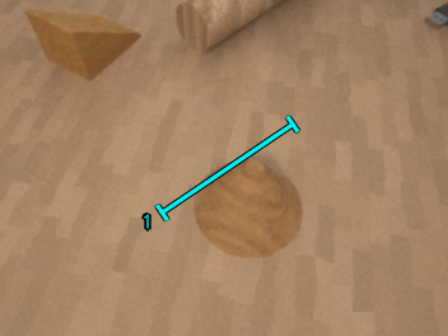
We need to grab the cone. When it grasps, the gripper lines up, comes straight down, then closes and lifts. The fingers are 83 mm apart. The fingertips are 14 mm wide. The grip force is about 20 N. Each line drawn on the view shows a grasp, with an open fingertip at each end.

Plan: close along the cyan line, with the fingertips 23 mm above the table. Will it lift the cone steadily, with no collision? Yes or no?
No
